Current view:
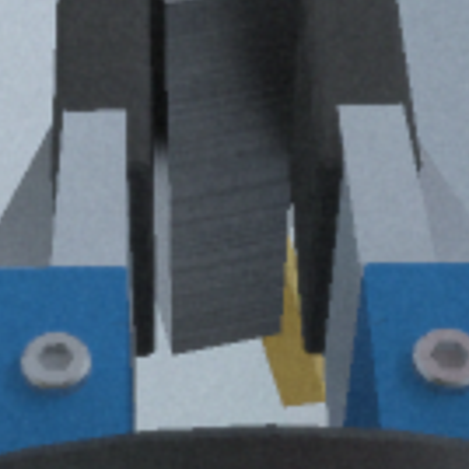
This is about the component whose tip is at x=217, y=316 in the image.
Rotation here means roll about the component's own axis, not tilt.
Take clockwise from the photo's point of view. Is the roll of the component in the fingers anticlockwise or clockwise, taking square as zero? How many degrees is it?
Anticlockwise, 13 deg

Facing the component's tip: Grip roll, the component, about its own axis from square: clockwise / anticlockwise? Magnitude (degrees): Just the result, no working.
Clockwise, 13 deg
